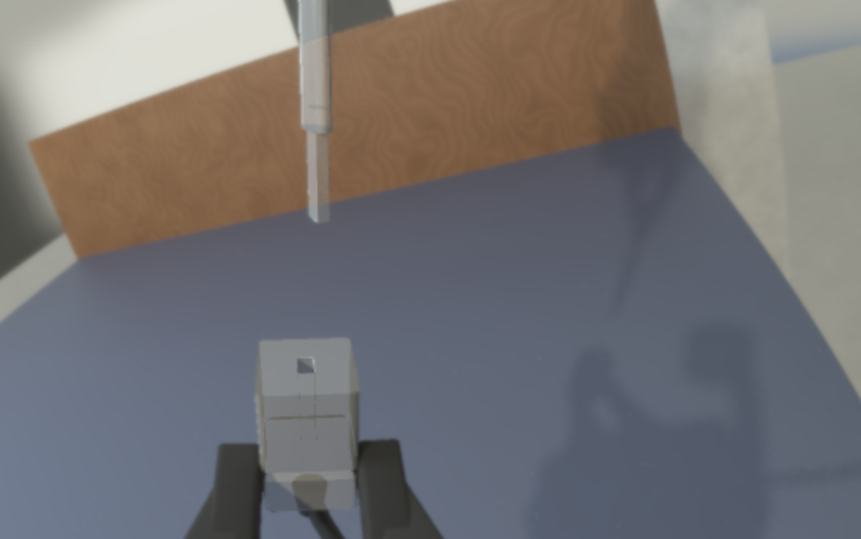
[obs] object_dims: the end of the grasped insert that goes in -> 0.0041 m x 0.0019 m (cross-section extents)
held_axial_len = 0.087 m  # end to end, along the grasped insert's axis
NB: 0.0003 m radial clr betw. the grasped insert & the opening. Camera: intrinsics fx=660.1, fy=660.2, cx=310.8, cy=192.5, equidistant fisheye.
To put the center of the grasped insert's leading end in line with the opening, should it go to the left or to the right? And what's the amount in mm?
left, 2.5 mm
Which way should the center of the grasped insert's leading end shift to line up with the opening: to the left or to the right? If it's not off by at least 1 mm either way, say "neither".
left
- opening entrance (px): [305, 365]
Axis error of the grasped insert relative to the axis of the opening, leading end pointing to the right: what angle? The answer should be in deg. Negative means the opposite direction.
+0.1
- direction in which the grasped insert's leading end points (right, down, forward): [0.02, 0.96, 0.27]
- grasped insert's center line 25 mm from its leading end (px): [315, 43]
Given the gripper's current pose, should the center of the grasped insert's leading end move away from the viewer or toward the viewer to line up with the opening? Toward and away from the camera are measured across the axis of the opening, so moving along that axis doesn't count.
toward
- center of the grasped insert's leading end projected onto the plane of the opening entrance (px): [321, 355]
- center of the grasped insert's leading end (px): [319, 218]
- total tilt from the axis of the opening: 0.4°
